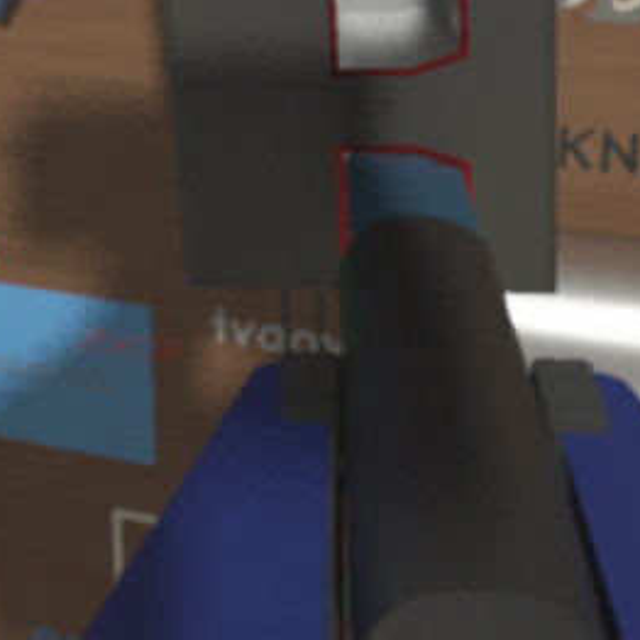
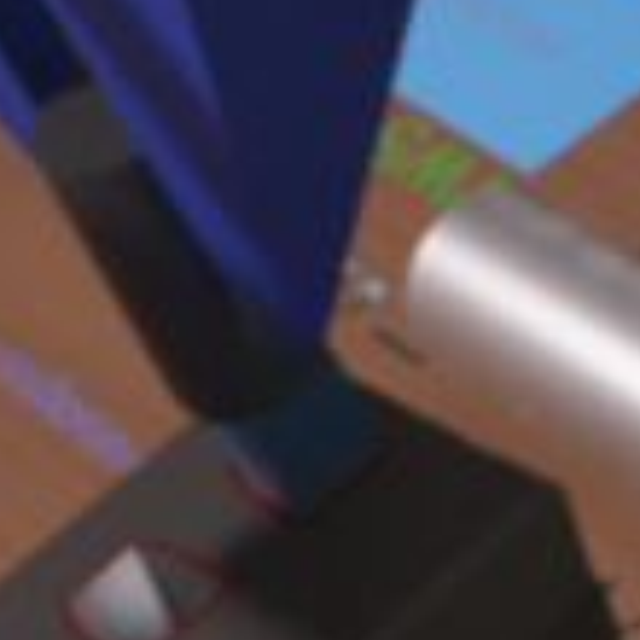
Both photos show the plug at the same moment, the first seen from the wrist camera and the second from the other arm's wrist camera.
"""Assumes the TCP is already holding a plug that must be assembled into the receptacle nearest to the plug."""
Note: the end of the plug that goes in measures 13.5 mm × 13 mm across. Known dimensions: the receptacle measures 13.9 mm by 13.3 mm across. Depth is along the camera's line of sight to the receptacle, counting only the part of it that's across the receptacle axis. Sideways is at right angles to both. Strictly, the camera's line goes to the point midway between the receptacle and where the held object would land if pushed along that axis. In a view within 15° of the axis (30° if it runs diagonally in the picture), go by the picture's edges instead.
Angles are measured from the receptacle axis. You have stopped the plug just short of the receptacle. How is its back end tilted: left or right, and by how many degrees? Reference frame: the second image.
Left, 4°
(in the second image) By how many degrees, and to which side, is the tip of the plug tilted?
4° to the right
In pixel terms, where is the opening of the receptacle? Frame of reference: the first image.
[404, 203]
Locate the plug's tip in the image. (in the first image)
[404, 206]
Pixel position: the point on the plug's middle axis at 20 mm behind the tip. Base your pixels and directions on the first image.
[424, 332]
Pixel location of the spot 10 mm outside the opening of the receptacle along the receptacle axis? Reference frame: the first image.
[410, 264]
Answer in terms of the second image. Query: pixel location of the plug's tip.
[301, 456]
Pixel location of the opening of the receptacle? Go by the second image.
[303, 459]
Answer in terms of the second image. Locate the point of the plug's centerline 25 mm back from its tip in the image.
[214, 298]
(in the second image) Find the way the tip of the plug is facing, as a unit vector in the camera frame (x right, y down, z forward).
[0.22, 0.66, 0.72]
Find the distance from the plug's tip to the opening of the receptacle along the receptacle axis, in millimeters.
0.6 mm
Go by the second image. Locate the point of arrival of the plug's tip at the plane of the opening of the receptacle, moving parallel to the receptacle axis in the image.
[303, 460]
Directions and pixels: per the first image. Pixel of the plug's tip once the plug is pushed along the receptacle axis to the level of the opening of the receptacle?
[403, 202]
